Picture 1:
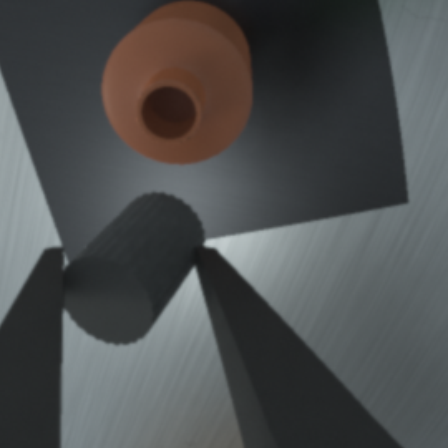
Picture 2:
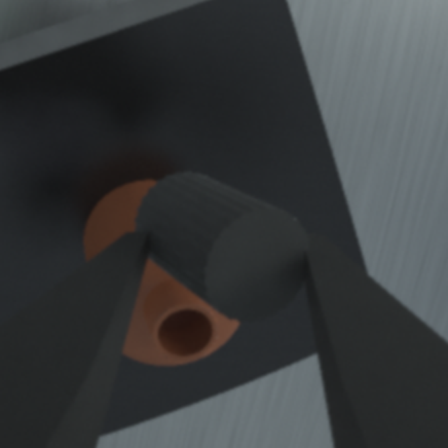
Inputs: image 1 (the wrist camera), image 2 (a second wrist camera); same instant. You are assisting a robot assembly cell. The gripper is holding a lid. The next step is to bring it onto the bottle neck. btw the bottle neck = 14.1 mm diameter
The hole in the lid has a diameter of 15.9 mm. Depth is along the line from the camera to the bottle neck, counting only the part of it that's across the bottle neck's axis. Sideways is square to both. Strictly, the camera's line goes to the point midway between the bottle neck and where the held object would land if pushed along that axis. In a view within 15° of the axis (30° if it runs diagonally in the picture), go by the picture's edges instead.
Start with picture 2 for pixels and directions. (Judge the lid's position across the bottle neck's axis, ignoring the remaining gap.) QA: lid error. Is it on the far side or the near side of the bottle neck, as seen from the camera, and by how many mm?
Near side, 25.0 mm
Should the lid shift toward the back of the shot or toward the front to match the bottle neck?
Toward the back
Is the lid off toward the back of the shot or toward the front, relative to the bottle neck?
Toward the front
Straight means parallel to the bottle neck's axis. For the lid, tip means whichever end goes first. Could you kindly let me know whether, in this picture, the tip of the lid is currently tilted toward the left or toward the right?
The tip is tilted toward the left.
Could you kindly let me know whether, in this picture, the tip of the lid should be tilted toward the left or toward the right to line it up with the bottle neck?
The tip should be tilted toward the right.
